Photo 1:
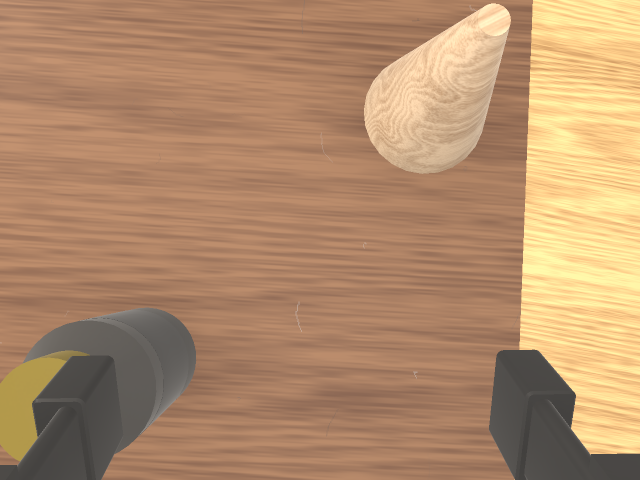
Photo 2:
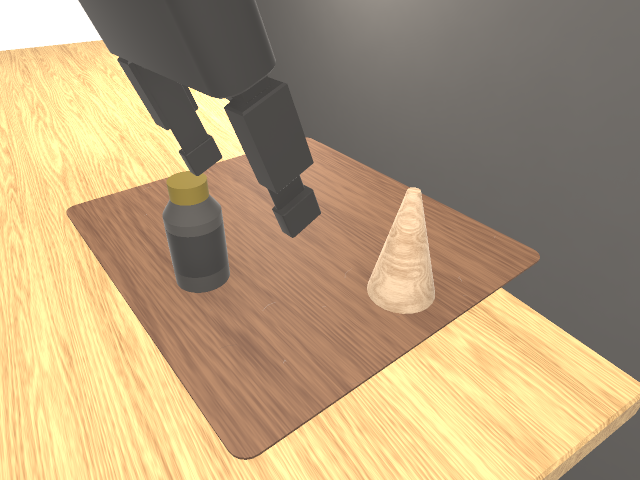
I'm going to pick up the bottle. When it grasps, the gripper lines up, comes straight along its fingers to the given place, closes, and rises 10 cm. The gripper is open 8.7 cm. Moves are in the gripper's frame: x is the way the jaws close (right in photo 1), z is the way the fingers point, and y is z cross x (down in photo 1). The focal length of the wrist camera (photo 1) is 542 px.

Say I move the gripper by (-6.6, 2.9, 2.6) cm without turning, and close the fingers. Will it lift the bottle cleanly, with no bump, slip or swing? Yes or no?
Yes
